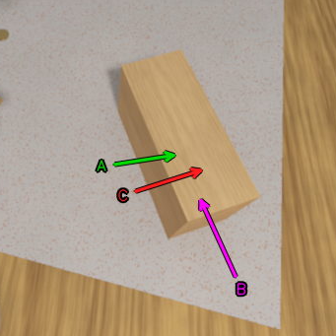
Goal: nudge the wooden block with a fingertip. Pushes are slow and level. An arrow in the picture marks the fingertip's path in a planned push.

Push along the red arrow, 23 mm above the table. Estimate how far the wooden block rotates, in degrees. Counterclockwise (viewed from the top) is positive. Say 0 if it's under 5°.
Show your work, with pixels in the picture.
The push goes from (136, 191) to (200, 170).
In the picture, it goes mostly right.
The center of mass is at (174, 145). Projected to the push's height, it's at (170, 153).
The push's line passes below the center of mass.
Pushing right, below the center of mass, turns it counterclockwise.
Answer: 33
